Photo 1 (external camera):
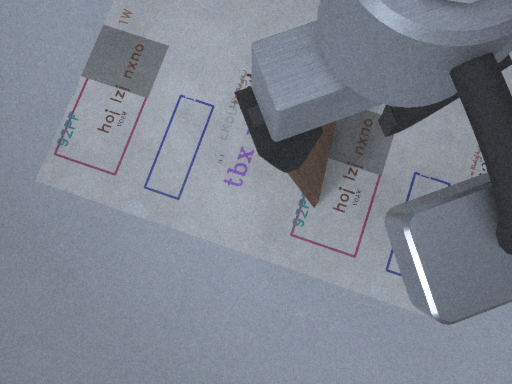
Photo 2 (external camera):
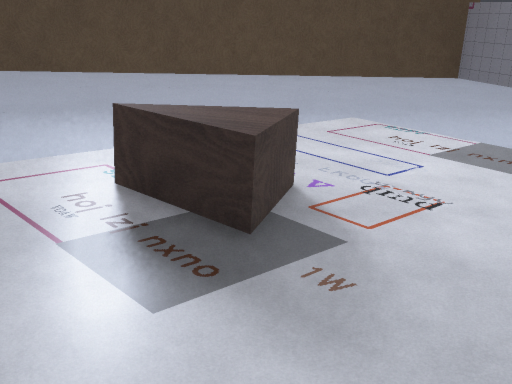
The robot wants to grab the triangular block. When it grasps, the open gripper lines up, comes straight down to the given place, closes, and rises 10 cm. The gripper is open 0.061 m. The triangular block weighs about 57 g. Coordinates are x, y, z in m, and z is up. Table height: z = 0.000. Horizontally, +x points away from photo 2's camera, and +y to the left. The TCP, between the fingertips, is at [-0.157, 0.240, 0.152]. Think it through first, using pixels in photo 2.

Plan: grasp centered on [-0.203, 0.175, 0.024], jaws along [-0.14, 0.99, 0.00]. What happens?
Open fingertips: [217, 172] and [387, 174]
Their height above the table: 0.024 m
Way in: clear.
The fingers overlap it by 0.013 m from their tips.
They only catch its edge, so the first finger pushes it aside.
Answer: A finger catches its edge, and pushes it aside.
